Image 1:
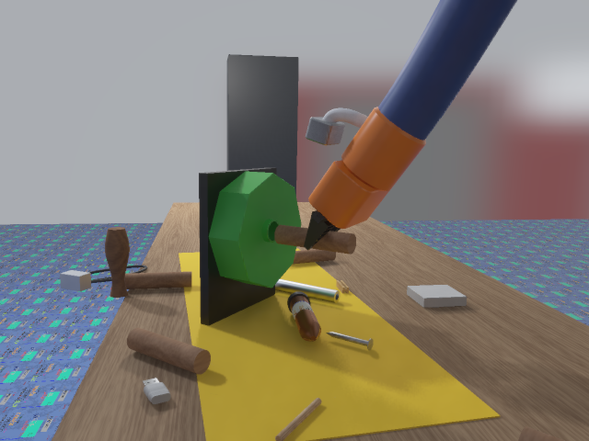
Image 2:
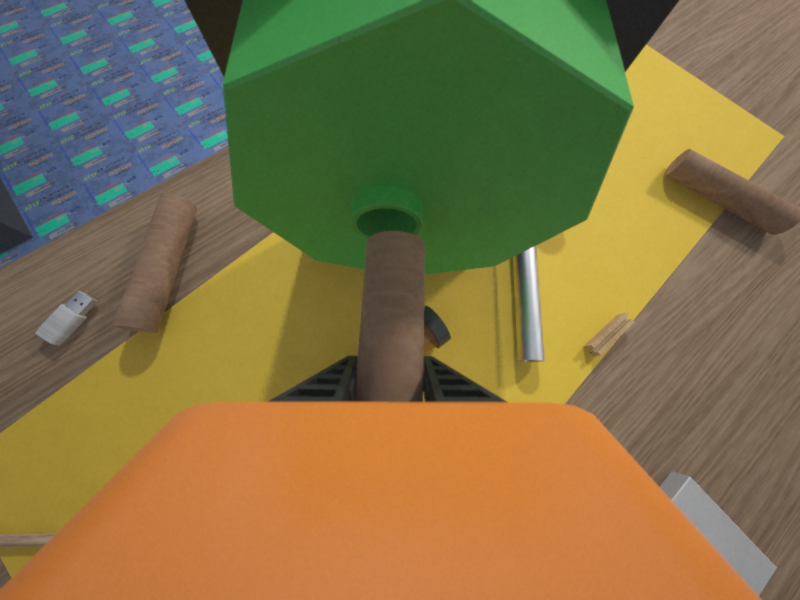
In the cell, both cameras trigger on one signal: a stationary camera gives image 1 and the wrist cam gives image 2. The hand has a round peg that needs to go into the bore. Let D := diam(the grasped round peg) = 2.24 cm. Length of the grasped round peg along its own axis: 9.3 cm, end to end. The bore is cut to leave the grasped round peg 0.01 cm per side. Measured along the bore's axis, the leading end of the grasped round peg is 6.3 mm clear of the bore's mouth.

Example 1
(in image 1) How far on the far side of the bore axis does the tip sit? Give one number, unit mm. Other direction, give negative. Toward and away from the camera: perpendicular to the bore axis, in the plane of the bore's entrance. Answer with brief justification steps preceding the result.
Image 1: tip at [279, 234], bore at [273, 231]
Image 2: tip at [395, 245], bore at [386, 225]
Let g be the gap along the axis, d the offset away from image 1's camera, and s the offset downward in image 1
s ≈ 2.9 mm
In image 1 it looks 7.7 mm out along the axis: 0.85 g + 0.53 d = 7.7
In image 2 it looks 3.7 mm across the axis (right is positive): 0.98 d - 0.2 s = 3.7
Solving: g = 6.3 mm, d = 4.4 mm
Final answer: 4.4
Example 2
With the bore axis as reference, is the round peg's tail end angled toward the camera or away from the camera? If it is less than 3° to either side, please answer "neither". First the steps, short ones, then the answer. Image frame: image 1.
If it were straight, the round peg would be seen about 59° from end-on
It's seen about 58° from end-on
Its tail end leans 59 - 58 = 1° toward the camera, so its tip points away from the camera
Final answer: neither
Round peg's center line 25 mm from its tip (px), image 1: [298, 236]
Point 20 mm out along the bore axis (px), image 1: [288, 232]
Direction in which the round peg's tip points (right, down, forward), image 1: [-0.85, -0.10, 0.52]
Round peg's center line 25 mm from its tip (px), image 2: [392, 309]
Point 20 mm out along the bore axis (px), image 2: [385, 275]
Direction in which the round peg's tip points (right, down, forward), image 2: [0.04, -0.96, 0.29]
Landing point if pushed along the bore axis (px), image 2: [396, 230]
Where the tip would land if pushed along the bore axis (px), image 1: [275, 233]
